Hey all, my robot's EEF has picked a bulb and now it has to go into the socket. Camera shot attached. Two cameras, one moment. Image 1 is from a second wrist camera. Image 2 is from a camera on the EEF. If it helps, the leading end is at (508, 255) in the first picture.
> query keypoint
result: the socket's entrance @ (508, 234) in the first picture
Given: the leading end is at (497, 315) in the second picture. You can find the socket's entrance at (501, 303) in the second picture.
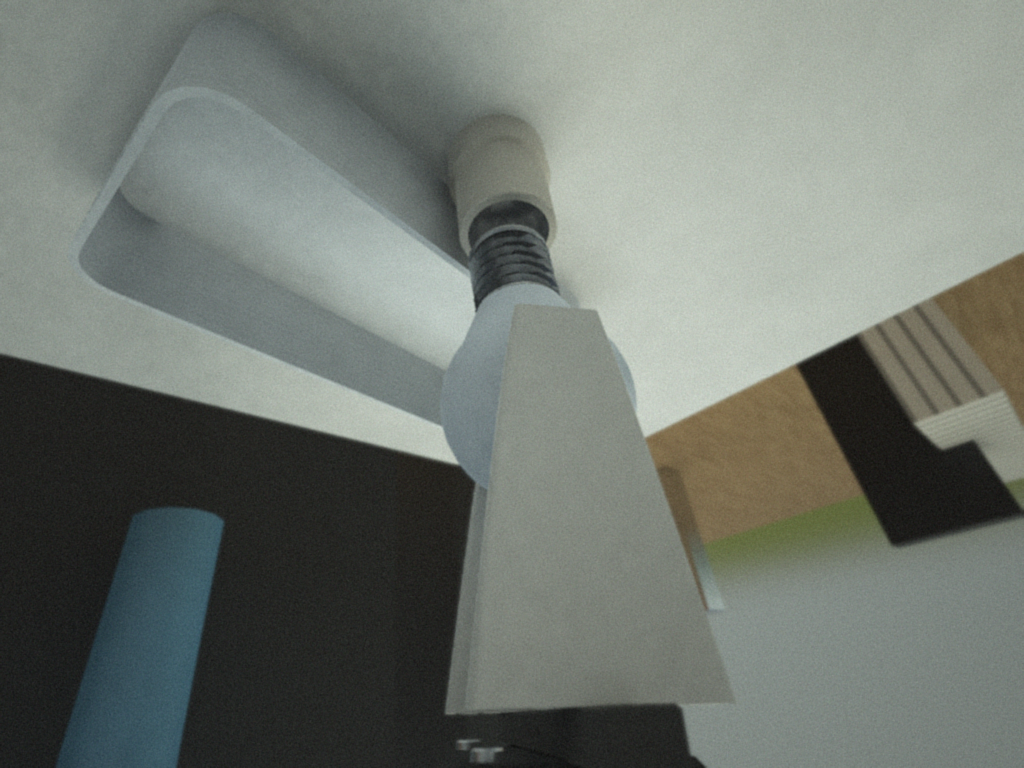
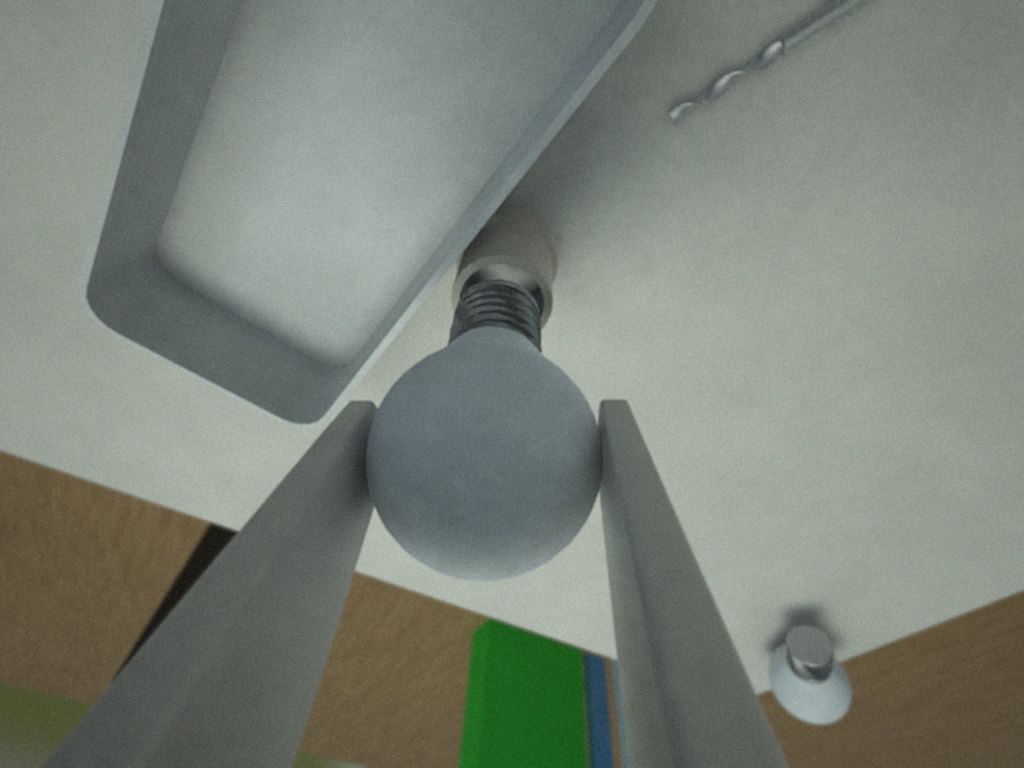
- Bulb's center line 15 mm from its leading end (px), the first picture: (514, 289)
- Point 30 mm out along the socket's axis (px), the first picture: (520, 303)
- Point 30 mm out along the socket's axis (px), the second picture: (494, 359)
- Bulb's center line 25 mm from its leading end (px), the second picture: (493, 366)
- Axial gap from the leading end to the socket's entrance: 9.4 mm
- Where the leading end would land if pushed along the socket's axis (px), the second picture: (499, 300)
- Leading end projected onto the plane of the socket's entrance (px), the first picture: (505, 235)

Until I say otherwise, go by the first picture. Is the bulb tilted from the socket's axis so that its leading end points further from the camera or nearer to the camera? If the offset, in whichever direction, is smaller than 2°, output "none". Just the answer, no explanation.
none

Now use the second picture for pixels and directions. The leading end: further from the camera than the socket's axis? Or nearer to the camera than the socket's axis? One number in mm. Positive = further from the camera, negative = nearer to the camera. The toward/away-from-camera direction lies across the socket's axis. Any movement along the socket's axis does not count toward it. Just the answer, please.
-1.1

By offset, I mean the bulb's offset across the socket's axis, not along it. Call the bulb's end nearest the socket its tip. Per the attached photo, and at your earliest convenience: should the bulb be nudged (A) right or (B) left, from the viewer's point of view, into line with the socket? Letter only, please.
A

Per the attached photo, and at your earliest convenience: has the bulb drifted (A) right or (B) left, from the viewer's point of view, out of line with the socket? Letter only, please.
B
